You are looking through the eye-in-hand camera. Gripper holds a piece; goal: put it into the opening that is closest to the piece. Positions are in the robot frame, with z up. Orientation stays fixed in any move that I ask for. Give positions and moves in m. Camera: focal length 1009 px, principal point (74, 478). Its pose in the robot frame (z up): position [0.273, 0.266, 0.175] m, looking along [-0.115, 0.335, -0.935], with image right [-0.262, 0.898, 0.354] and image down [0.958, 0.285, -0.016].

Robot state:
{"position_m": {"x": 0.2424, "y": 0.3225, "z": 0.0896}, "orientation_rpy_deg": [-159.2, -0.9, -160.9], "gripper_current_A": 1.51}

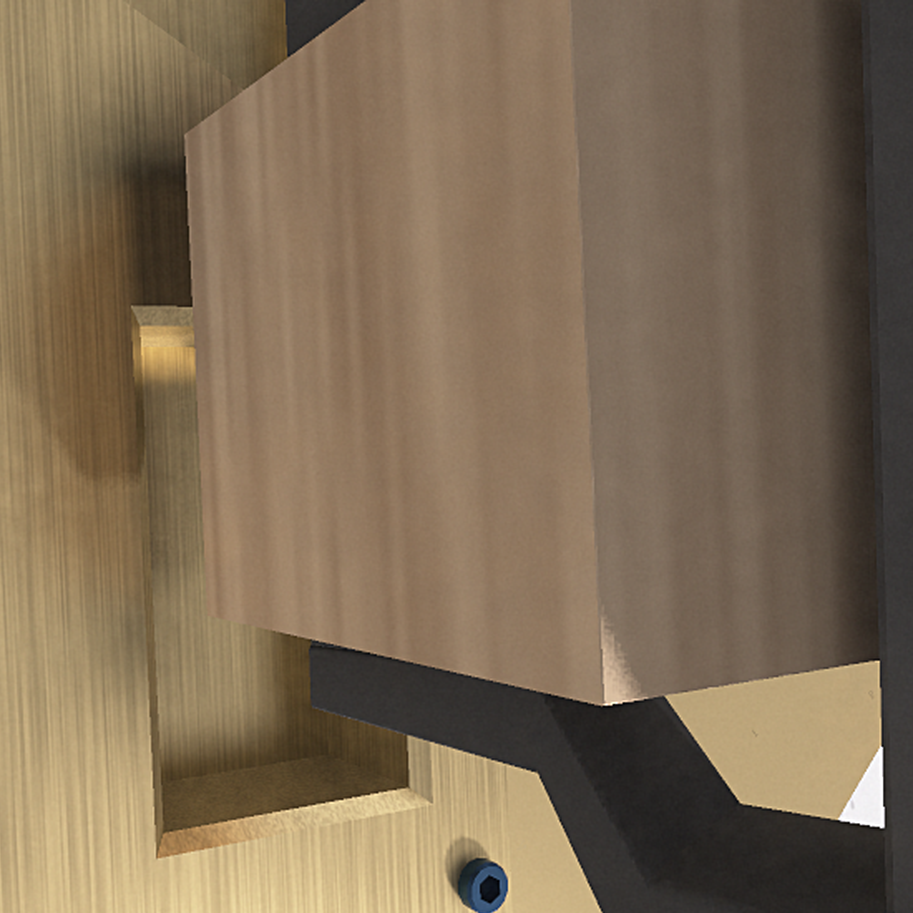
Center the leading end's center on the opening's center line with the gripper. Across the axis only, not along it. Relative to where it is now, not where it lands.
{"x": 0.0210, "y": 0.0096, "z": 0.0000}
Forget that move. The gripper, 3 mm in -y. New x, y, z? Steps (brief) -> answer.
Now at {"x": 0.2424, "y": 0.3225, "z": 0.0896}
Move by {"x": 0.0000, "y": -0.0030, "z": 0.0000}
x: 0.2424 + 0.0000 = 0.2424
y: 0.3225 - 0.0030 = 0.3195
z: 0.0896 + 0.0000 = 0.0896
Answer: {"x": 0.2424, "y": 0.3195, "z": 0.0896}
